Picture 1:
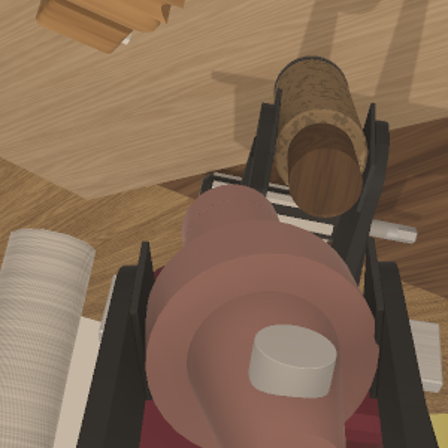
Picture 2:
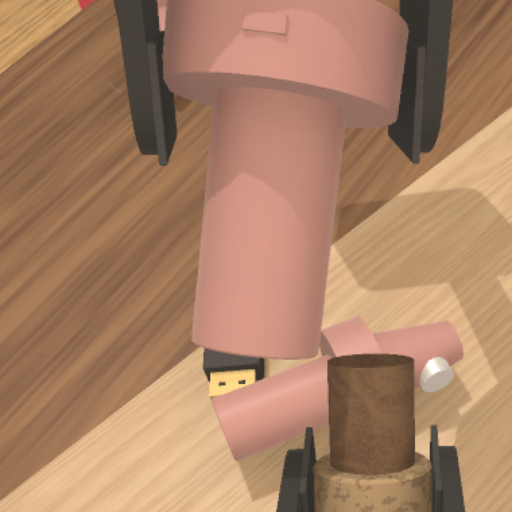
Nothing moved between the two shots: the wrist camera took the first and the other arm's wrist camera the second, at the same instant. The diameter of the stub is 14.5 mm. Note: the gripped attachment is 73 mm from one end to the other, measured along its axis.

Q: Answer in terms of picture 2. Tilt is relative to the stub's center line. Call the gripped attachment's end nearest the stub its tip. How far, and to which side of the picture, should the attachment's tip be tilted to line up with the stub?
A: 8.7° to the right

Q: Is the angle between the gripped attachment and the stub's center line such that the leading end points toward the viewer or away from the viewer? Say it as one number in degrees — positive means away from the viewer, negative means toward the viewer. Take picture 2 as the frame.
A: -0.6

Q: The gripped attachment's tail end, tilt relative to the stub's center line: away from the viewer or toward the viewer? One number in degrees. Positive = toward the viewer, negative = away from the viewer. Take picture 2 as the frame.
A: -0.6

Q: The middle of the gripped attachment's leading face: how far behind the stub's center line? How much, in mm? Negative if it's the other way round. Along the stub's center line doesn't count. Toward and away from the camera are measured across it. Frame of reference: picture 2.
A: -9.2
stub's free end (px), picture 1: [325, 183]
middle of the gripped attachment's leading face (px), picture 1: [230, 229]
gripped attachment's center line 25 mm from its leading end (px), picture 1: [245, 288]
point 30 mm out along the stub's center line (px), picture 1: [335, 247]
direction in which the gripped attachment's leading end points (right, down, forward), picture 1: [-0.11, -0.33, 0.94]
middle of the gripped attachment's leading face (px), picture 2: [255, 348]
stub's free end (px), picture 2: [370, 360]
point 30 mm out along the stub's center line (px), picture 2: [366, 173]
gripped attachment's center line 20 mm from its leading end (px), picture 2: [269, 214]
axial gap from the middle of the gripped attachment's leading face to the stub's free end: 4.0 mm
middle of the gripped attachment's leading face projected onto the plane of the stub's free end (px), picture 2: [256, 373]
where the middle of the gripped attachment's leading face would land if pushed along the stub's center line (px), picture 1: [231, 221]
